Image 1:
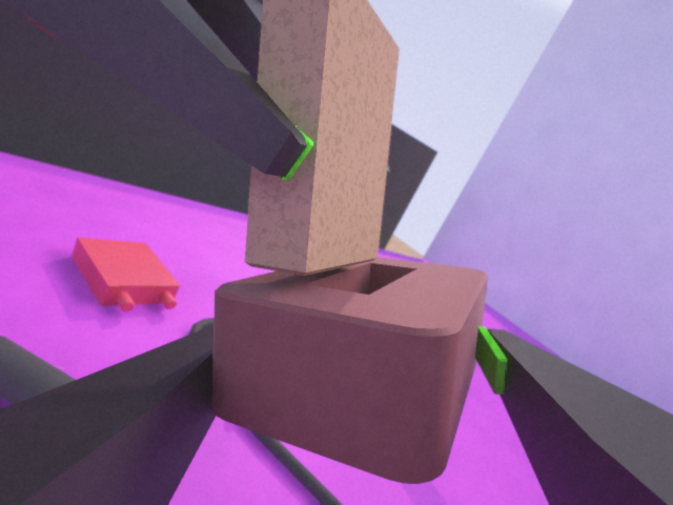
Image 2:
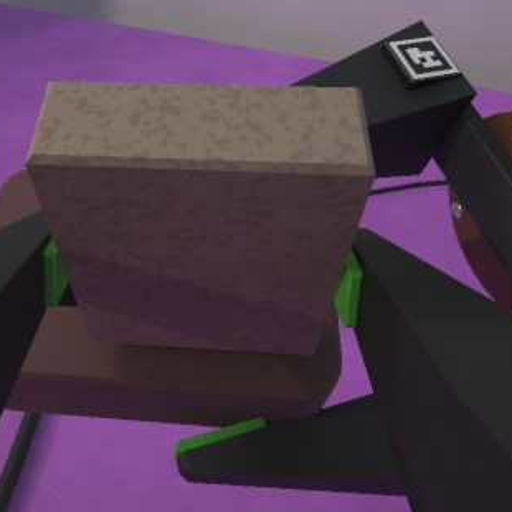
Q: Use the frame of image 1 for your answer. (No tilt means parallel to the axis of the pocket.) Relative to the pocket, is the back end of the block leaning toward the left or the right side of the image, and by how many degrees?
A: Toward the right side, 1.7 degrees
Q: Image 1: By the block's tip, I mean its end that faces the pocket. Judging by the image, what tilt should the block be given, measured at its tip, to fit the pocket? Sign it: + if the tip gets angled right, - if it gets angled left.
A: 1.7°
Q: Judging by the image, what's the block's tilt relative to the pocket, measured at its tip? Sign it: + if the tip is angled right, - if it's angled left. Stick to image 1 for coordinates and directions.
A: -1.7°
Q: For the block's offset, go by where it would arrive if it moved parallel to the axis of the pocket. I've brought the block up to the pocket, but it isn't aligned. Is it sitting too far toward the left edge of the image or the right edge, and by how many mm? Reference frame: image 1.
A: The left edge, 13 mm
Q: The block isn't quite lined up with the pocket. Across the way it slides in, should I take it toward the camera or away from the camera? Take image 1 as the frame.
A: away
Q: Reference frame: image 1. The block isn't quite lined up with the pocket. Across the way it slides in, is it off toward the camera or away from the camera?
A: toward
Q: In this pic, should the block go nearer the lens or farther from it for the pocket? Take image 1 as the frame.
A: Farther
